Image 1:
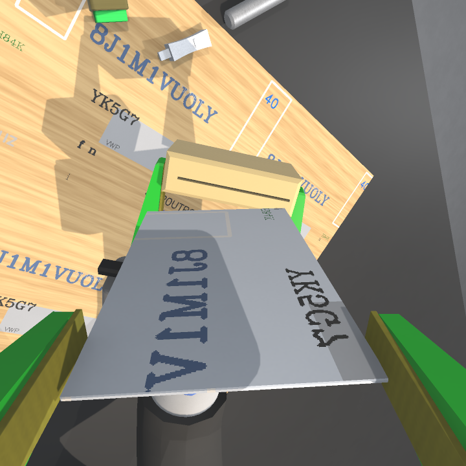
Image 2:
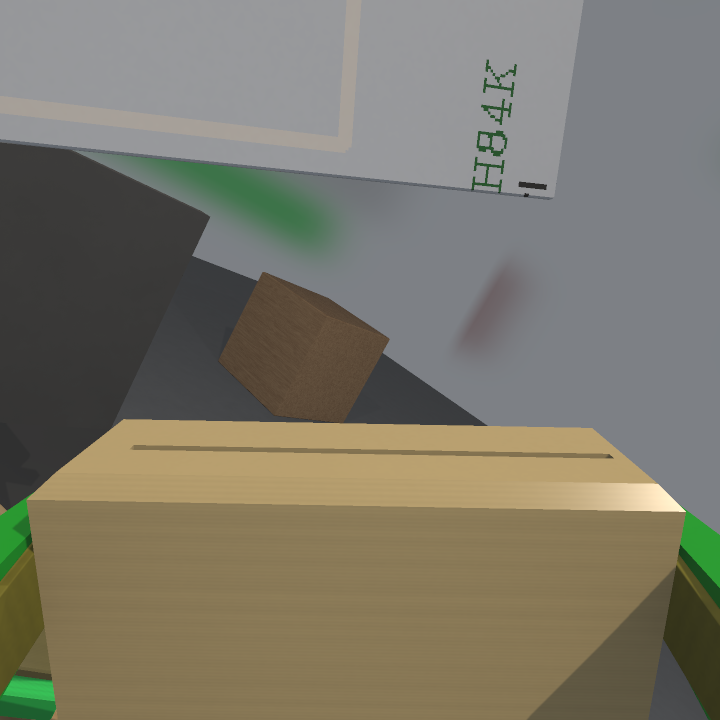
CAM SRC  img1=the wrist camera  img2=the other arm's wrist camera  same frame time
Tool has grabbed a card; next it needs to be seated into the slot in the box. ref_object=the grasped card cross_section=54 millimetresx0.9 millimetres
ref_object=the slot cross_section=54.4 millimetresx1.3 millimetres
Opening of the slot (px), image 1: (234, 189)
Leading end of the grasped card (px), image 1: (216, 210)
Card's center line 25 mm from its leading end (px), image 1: (218, 236)
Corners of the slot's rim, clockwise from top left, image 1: (179, 176), (288, 199), (287, 201), (179, 179)
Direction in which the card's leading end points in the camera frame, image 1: [-0.07, -0.40, 0.91]
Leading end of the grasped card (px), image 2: (304, 174)
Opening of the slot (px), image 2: (371, 451)
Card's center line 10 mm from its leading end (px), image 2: (310, 61)
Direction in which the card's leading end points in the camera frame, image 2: [-0.08, 0.97, 0.22]
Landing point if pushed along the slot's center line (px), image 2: (306, 455)
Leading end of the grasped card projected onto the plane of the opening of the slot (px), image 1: (218, 188)
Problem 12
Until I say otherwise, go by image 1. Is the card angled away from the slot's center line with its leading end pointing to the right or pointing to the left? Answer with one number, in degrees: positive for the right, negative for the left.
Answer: -3
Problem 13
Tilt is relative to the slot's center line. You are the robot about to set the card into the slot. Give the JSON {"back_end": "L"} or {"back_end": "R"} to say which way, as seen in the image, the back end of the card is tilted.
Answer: {"back_end": "R"}
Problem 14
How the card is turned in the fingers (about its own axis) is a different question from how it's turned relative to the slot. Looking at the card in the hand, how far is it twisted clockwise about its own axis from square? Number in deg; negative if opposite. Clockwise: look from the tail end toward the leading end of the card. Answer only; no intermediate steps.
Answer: -1
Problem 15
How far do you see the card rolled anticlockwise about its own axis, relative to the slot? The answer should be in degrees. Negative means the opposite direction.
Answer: 12
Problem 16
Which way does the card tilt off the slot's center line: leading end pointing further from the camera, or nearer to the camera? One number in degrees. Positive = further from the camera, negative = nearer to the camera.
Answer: 0
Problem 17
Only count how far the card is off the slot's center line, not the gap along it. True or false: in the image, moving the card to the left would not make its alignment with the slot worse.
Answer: False
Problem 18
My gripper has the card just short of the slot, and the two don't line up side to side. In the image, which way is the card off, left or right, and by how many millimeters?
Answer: Left, 7.4 mm
